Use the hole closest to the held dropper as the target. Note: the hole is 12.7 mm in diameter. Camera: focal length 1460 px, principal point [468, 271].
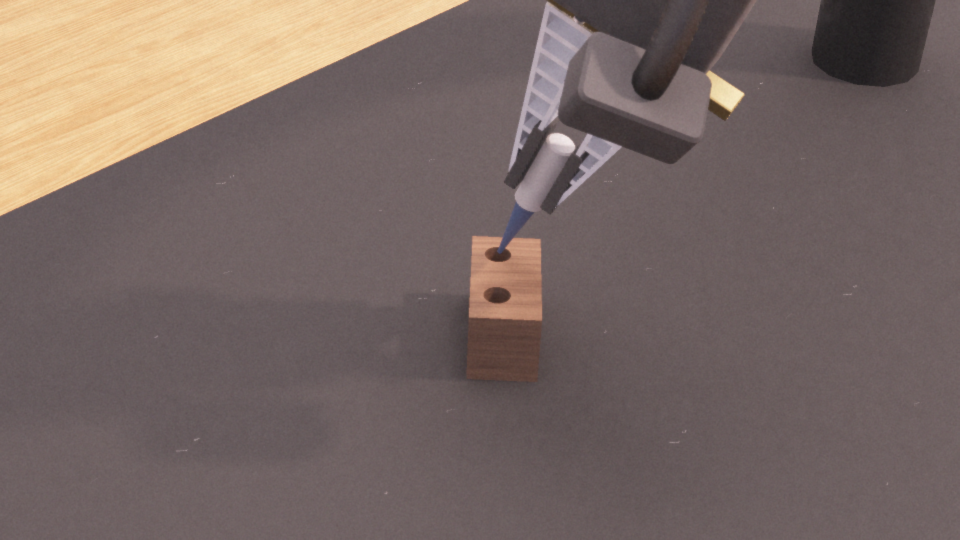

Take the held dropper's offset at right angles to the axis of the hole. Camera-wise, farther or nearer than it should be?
Farther
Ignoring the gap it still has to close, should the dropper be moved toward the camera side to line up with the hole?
Yes
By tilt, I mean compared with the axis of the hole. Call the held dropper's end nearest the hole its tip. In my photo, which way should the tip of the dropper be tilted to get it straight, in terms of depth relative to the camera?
Toward the camera
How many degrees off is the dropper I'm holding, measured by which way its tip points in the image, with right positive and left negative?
-20°
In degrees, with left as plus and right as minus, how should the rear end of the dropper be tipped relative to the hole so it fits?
+20°
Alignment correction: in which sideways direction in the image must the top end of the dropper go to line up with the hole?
Left
